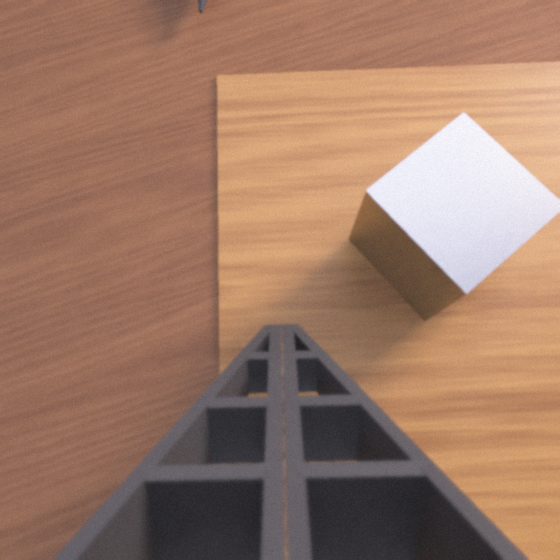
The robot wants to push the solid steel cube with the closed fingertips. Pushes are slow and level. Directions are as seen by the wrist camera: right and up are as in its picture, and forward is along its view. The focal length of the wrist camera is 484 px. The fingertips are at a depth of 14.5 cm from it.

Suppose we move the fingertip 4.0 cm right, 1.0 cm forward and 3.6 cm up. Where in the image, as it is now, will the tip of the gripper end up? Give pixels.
(407, 217)

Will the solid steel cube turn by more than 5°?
Yes.
